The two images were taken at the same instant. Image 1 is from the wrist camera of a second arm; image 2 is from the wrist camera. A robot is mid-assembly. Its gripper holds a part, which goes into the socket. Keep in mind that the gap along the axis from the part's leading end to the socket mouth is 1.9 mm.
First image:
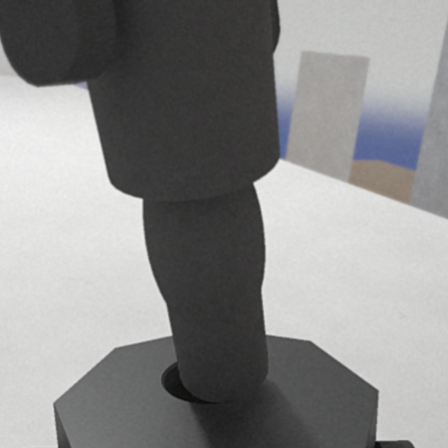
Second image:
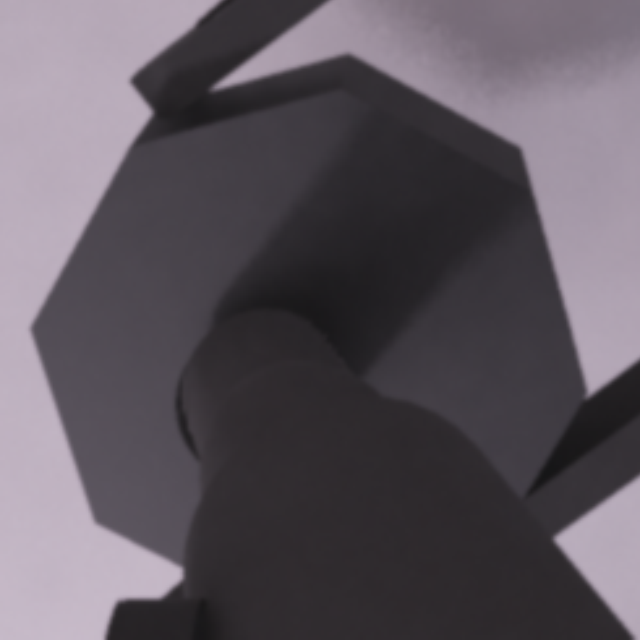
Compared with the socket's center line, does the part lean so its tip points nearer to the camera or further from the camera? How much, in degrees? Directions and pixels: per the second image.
Further, 7 deg
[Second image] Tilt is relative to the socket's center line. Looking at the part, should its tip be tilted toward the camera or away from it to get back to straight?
toward
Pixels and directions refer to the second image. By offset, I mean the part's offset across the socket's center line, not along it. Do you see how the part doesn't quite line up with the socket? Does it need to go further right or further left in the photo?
It needs to go further right.
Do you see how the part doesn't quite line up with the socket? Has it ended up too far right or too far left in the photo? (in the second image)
It's ended up too far left.
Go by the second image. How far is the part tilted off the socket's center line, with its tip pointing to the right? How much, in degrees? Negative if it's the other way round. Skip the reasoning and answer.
-13
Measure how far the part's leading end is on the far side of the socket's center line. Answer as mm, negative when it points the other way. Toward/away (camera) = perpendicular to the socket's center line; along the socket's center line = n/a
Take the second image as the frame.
-2.7
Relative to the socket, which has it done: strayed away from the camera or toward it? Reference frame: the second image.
toward
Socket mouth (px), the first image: (210, 377)
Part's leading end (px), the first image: (224, 371)
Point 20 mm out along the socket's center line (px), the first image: (207, 259)
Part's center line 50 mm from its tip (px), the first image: (177, 53)
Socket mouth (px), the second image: (265, 406)
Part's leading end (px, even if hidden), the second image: (261, 385)
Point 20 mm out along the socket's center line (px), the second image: (241, 511)
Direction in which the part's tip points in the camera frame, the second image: [-0.26, -0.10, 0.96]
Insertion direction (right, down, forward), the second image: [0.00, -0.17, 0.99]
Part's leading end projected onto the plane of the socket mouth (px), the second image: (263, 376)
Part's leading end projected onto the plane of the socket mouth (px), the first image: (225, 381)
